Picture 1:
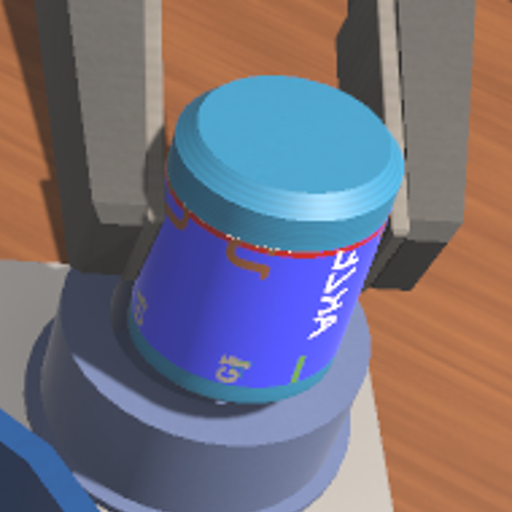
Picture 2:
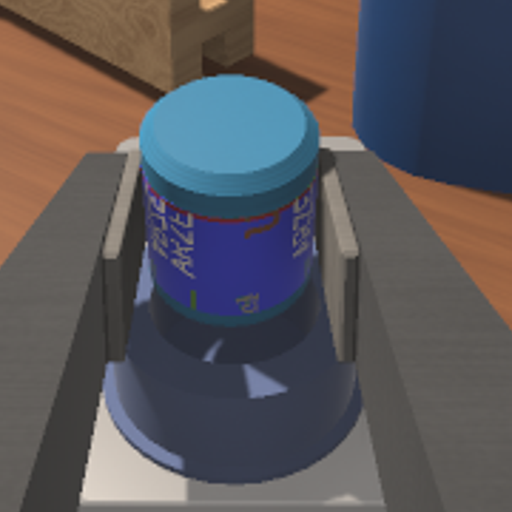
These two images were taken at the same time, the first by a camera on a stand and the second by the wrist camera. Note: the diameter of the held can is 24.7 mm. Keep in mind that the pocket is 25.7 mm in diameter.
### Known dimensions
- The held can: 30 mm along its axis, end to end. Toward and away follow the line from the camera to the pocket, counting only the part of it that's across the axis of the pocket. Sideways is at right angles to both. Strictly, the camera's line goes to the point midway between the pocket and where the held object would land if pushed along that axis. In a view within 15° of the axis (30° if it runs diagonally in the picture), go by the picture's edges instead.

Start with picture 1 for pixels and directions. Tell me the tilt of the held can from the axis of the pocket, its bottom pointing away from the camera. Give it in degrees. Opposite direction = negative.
-6
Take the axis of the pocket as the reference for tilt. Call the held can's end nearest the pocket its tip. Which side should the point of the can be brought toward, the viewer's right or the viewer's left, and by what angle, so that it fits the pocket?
The viewer's left, 2°
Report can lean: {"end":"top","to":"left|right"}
{"end":"top","to":"left"}
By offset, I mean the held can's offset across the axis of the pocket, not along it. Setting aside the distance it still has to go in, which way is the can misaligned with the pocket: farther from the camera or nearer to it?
Nearer
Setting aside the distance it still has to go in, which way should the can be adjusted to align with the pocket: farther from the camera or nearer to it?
Farther
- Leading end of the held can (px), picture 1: (227, 342)
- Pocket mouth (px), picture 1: (215, 322)
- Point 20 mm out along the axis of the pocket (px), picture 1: (258, 202)
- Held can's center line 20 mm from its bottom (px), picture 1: (269, 208)
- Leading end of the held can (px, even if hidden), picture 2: (230, 270)
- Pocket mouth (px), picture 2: (234, 300)
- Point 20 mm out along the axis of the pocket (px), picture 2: (233, 195)
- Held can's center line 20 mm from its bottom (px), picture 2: (229, 176)
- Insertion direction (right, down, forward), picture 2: [0.01, 0.84, 0.55]
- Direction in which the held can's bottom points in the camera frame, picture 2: [0.01, 0.77, 0.64]
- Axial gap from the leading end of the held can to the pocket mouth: 1.7 mm
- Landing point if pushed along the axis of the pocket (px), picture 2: (230, 279)
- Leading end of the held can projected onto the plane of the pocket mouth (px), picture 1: (223, 352)
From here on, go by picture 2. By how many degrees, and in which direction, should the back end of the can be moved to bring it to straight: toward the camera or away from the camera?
6°, away from the camera
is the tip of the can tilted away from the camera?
yes
